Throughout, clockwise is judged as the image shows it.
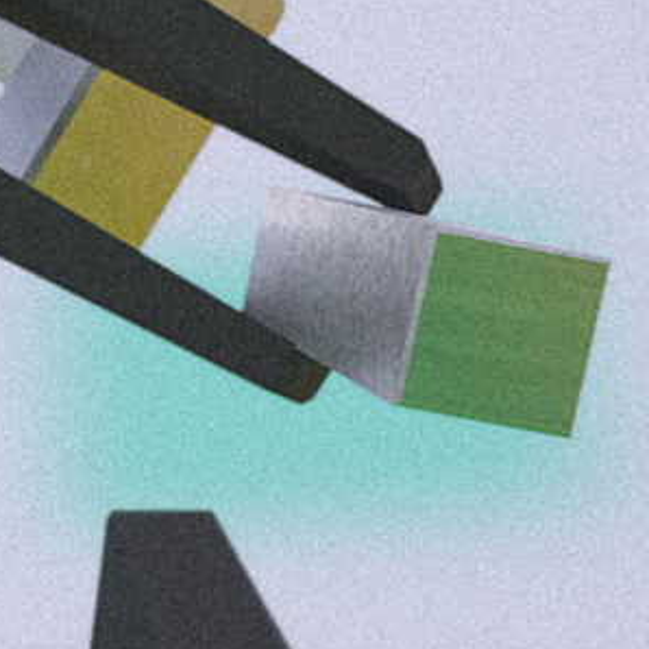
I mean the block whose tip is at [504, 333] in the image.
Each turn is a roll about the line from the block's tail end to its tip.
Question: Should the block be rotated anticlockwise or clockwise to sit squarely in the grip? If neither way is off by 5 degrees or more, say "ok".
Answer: Clockwise
